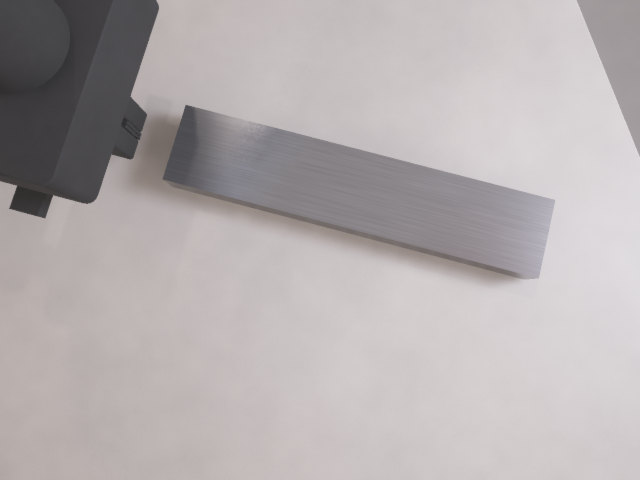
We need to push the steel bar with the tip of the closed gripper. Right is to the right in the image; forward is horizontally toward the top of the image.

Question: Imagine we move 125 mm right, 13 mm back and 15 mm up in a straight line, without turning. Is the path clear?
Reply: No.
